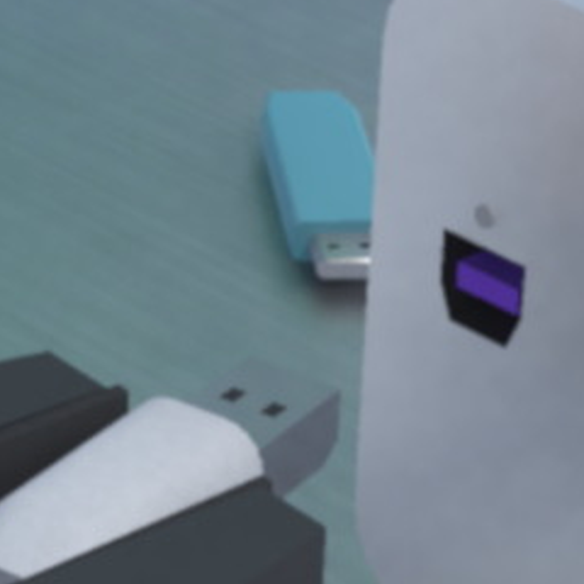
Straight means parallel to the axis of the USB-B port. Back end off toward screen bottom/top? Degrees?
Toward screen bottom, 7.5°
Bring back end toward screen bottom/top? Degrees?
Toward screen top, 7.5°
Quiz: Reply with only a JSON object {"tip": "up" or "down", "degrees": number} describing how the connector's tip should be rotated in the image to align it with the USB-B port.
{"tip": "down", "degrees": 7.5}
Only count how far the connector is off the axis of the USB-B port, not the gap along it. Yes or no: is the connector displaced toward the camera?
No
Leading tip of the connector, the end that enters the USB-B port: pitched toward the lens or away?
Away
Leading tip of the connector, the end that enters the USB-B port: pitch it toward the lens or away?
Toward the lens
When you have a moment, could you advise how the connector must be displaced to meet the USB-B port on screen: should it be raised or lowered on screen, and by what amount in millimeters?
Raised, 2.3 mm
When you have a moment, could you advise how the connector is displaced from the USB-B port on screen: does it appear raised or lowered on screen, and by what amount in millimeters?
Lowered, 2.3 mm
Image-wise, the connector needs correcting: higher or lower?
Higher
